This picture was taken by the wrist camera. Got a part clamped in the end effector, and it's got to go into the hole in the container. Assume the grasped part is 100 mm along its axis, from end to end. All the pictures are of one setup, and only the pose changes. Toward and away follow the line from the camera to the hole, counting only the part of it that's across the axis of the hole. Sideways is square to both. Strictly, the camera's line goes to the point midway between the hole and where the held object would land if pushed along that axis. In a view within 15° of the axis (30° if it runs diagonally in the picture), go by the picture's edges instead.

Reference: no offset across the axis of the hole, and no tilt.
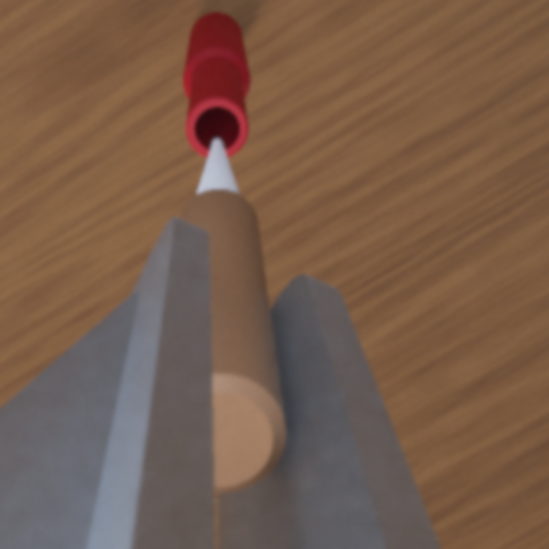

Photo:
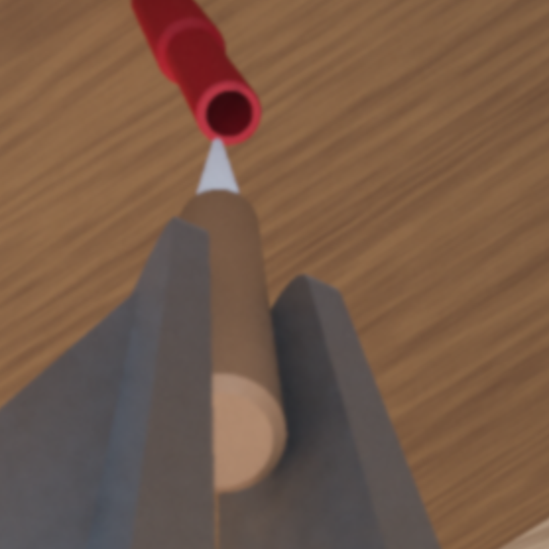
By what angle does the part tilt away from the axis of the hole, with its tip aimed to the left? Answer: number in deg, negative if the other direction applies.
-5
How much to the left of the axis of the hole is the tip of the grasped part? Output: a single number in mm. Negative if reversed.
3.9
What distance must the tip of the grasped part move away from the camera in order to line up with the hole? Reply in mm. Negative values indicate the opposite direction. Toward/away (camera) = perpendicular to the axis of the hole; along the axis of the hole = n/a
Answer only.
-2.5
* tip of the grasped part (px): (217, 143)
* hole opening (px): (229, 113)
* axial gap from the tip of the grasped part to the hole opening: 2.2 mm

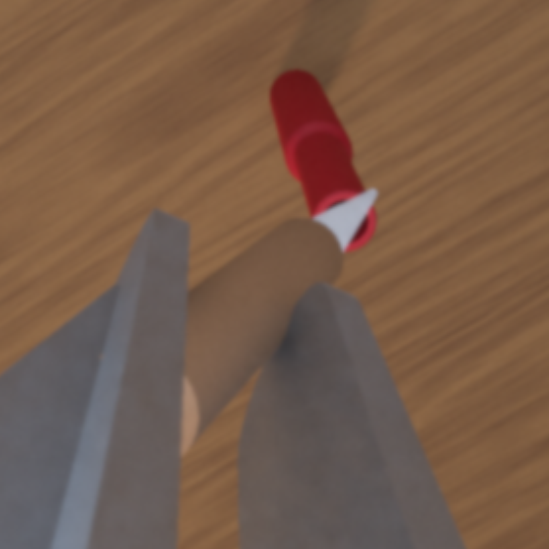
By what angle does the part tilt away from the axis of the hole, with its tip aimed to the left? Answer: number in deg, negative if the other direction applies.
-14
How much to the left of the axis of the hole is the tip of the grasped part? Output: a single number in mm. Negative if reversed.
-5.8
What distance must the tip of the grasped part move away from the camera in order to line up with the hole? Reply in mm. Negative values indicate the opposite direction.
5.1
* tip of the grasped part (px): (372, 193)
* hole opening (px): (345, 221)
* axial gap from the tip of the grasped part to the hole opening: 8.6 mm

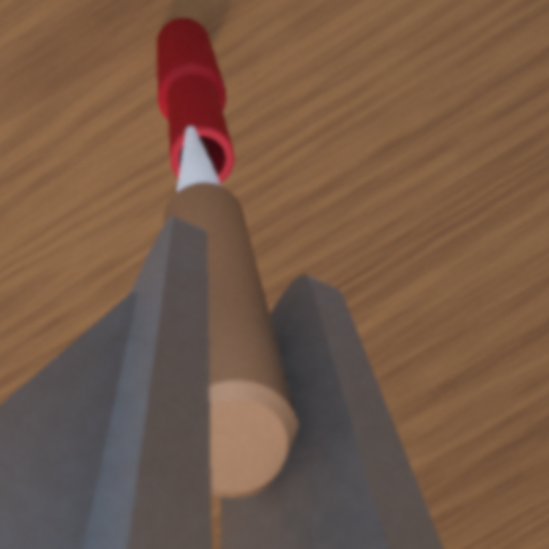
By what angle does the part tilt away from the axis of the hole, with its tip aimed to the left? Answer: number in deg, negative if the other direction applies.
0
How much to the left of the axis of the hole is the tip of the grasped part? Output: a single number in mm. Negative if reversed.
2.0
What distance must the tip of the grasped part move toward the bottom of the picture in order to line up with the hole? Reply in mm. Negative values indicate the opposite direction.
5.8
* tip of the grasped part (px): (190, 130)
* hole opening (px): (202, 158)
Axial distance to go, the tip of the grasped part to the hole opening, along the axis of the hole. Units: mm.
Can't tell exactly when looking along the axis: probably 0 to 10 mm. A look from the side would settle it.

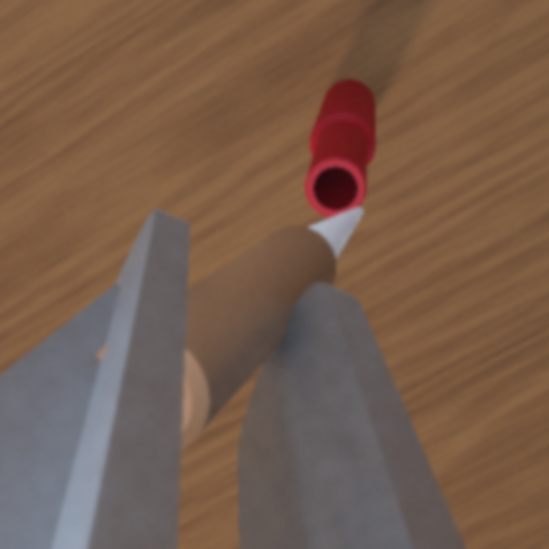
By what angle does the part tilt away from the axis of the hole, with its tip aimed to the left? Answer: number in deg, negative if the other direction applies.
-8
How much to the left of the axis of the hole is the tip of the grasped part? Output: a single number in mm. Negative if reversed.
-4.1
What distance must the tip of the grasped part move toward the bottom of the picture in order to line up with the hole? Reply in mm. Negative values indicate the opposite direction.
-0.5
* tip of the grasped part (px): (358, 211)
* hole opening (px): (335, 188)
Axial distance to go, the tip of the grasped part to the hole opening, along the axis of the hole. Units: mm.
Can't tell exactly when looking along the axis: probably 0 to 21 mm. A look from the side would settle it.

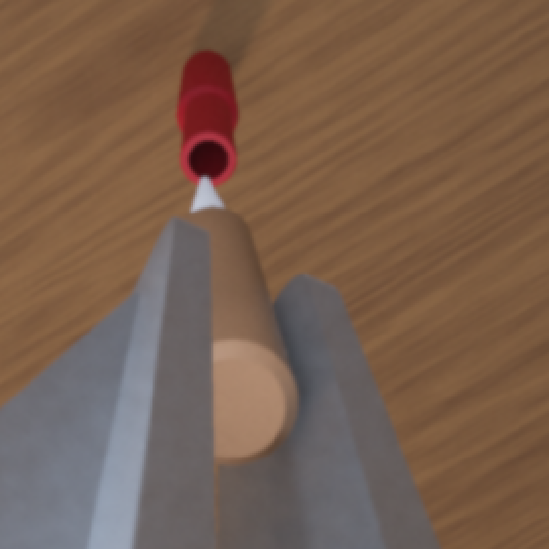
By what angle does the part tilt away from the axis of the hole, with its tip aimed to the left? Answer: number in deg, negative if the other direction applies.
1
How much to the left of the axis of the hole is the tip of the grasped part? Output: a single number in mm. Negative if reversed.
0.8
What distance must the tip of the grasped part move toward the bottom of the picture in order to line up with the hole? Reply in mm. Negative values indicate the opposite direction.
2.6
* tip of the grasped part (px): (204, 181)
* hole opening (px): (208, 159)
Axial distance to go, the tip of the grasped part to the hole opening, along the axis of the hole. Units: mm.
Can't tell exactly when looking along the axis: probably 13 to 35 mm. A look from the side would settle it.

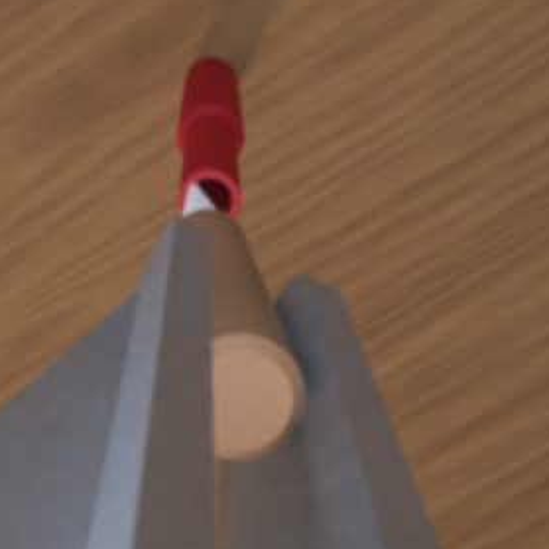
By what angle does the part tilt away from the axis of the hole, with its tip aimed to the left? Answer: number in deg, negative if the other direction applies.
3
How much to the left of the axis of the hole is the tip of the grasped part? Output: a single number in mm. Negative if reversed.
2.5
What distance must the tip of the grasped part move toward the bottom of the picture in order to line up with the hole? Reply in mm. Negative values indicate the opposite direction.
4.2
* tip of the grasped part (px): (193, 188)
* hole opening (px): (209, 200)
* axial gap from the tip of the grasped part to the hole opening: 8.0 mm
